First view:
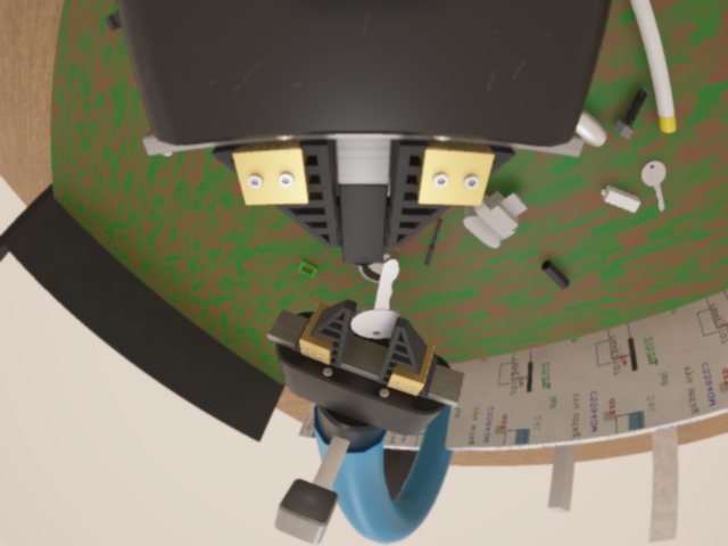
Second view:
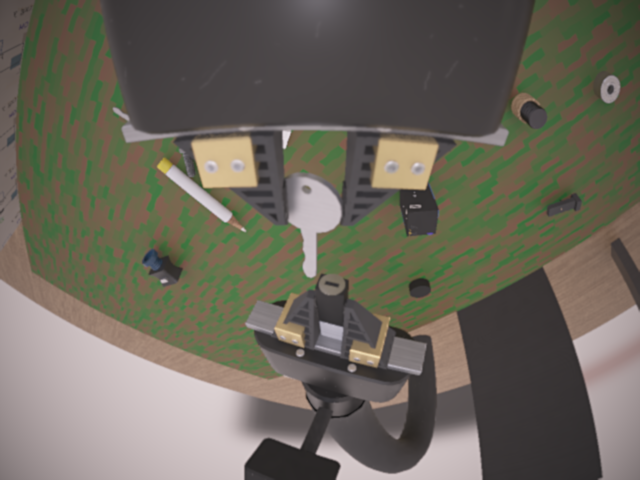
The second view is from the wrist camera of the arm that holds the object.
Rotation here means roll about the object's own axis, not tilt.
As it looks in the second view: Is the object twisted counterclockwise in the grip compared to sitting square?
no
